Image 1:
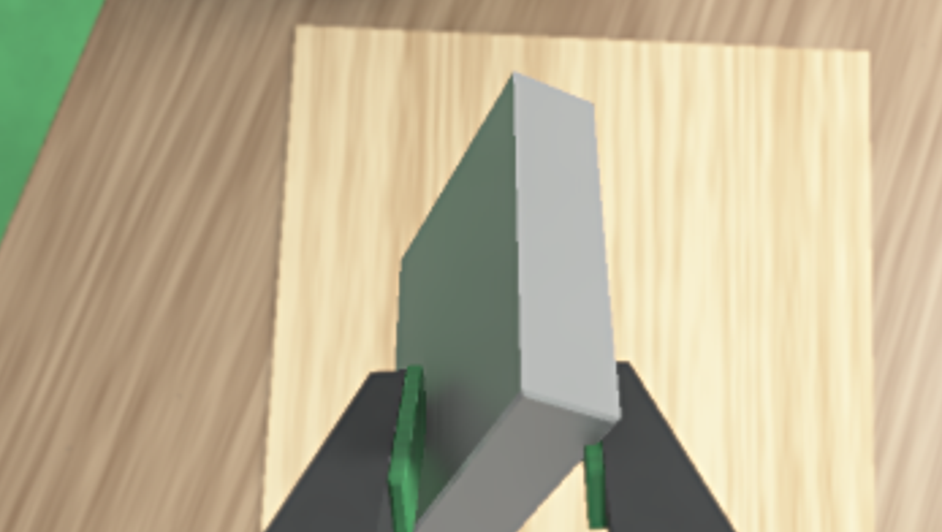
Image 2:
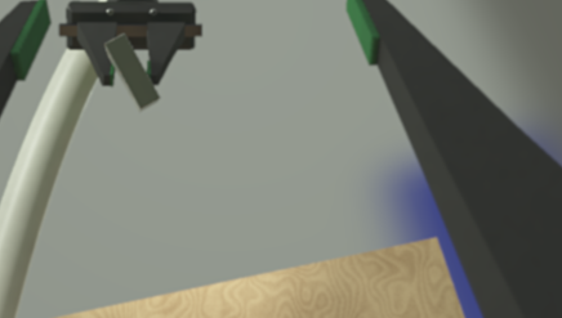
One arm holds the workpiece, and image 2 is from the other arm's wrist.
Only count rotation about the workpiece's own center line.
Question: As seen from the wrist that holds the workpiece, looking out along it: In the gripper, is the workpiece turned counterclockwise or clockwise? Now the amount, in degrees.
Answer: 29 deg clockwise
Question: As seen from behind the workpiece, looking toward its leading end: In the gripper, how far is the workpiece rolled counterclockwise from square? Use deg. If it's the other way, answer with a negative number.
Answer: -29
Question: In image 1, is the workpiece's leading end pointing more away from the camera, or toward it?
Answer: Away
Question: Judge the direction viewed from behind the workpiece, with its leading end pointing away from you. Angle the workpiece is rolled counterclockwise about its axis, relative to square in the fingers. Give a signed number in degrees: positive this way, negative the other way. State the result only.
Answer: -29
